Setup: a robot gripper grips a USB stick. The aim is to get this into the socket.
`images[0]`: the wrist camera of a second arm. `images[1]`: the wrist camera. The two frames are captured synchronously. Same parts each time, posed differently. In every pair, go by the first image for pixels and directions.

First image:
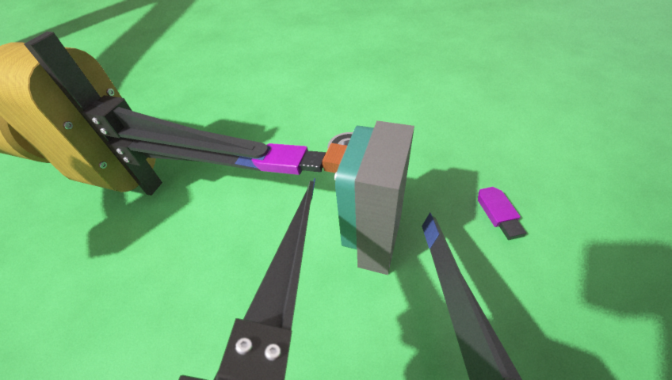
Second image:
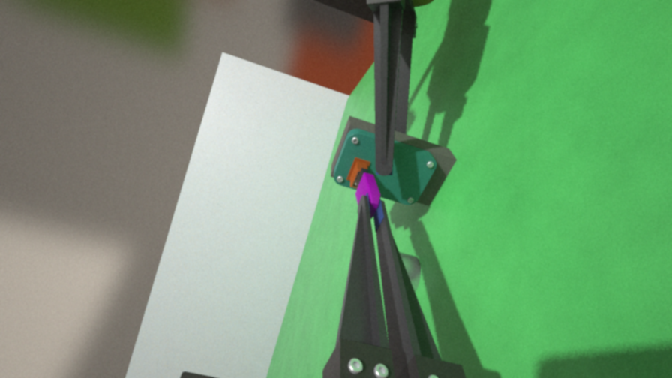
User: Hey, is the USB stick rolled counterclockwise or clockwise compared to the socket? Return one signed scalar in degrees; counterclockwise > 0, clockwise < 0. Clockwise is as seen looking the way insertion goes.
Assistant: 0
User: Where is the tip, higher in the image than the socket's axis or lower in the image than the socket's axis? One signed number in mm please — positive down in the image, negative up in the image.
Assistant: 3

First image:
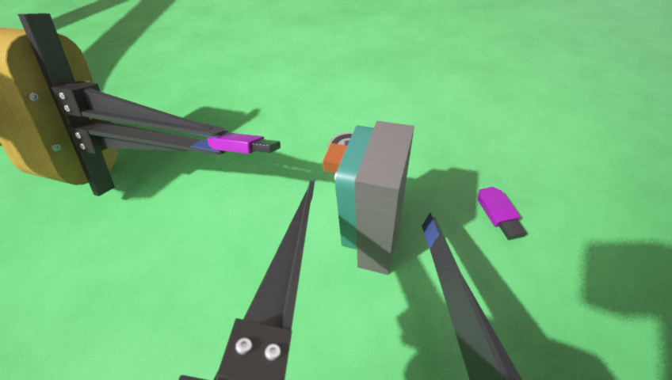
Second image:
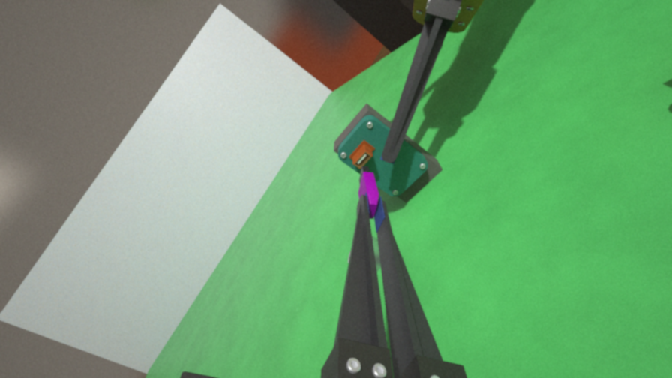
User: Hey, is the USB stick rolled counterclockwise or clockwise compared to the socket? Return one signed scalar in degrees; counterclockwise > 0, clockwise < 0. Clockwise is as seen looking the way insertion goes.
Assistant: 28
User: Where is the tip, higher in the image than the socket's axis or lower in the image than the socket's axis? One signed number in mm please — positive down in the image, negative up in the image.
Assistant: 0

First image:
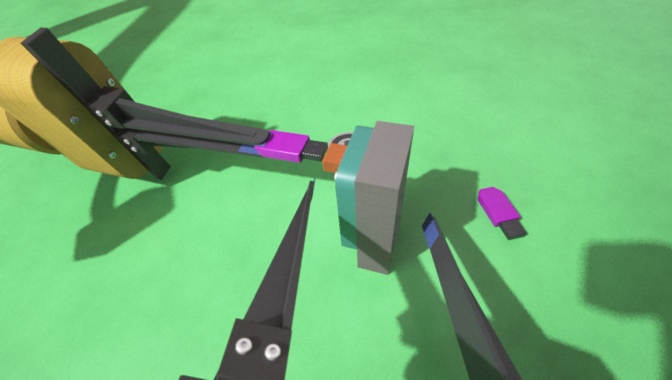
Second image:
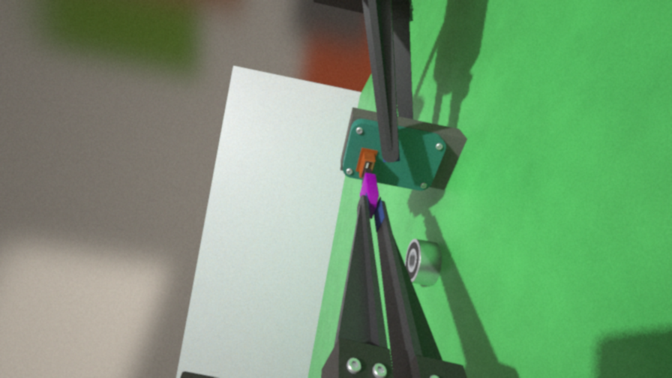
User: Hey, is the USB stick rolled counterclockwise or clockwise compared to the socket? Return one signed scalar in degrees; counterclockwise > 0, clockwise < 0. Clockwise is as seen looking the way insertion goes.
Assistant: 0
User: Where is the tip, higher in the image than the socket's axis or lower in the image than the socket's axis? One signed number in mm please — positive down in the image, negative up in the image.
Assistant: -2

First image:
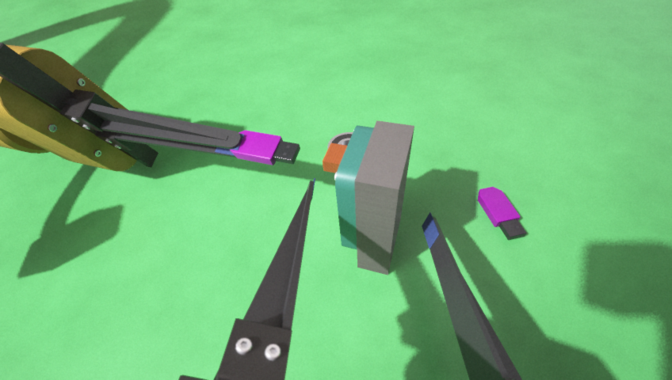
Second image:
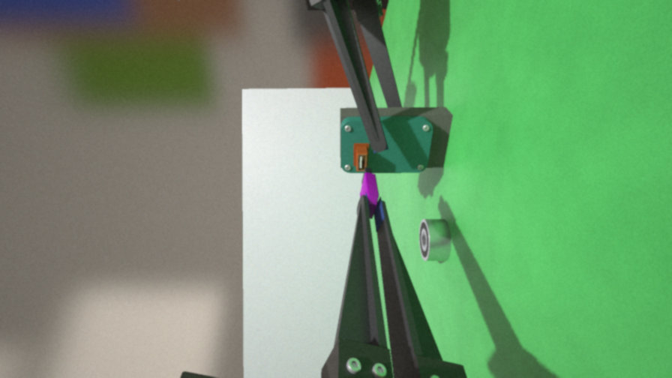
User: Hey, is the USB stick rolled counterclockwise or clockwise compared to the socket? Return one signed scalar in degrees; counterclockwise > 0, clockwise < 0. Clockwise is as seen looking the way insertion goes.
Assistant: -11
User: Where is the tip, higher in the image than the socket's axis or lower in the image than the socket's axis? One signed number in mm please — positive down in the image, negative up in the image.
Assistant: 2

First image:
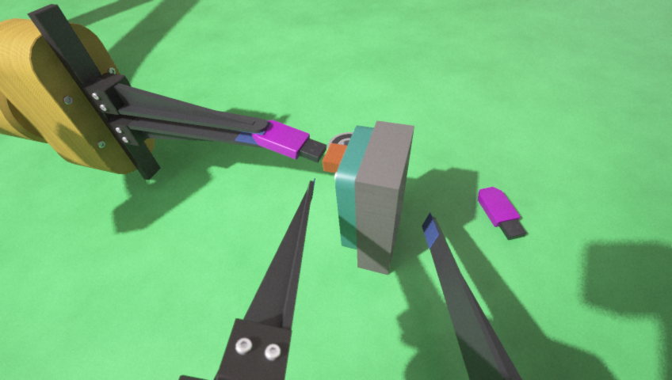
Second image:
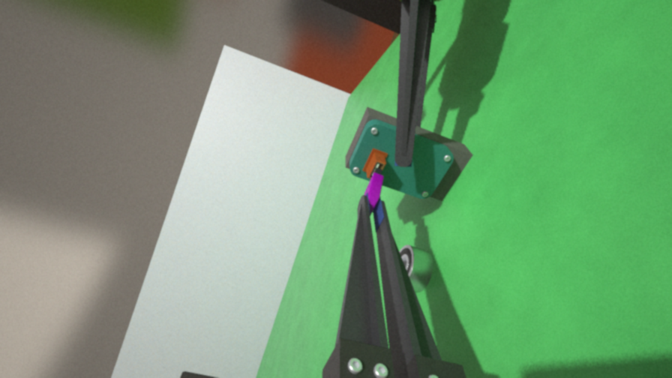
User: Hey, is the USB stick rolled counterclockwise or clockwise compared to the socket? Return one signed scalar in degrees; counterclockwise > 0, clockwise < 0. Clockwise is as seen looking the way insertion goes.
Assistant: 2
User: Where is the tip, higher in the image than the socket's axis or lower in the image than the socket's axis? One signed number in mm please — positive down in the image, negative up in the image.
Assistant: -1
